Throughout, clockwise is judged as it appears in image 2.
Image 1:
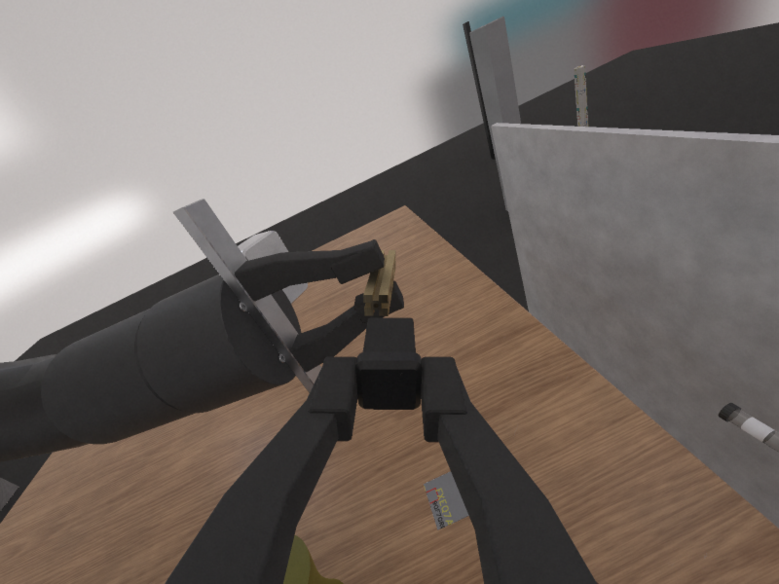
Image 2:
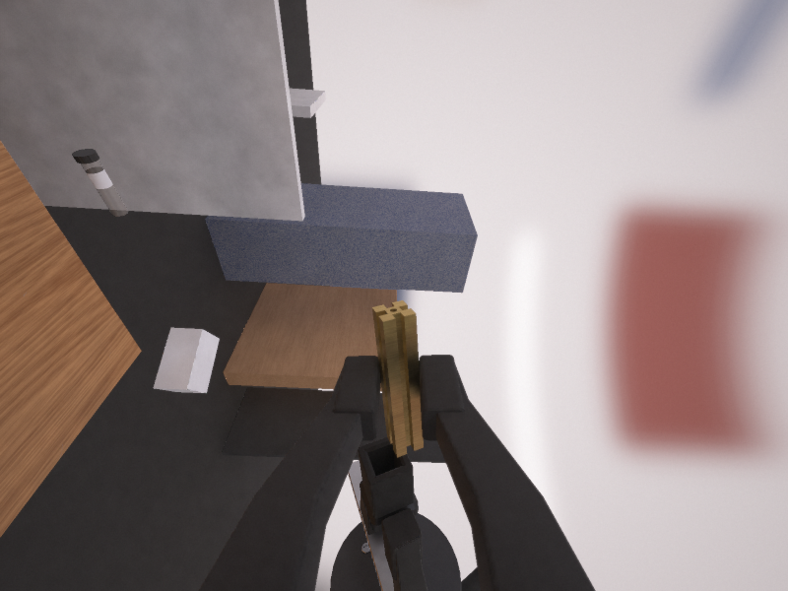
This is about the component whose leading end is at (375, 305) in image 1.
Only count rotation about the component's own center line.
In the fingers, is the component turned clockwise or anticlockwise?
anticlockwise

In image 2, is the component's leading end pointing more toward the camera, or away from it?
away
